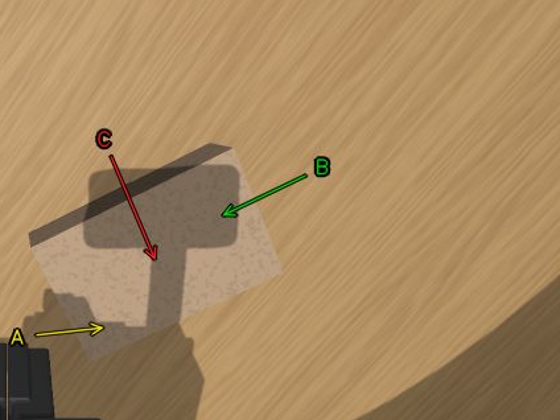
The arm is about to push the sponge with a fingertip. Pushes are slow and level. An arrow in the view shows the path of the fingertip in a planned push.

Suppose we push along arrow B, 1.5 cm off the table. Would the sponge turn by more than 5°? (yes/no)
no
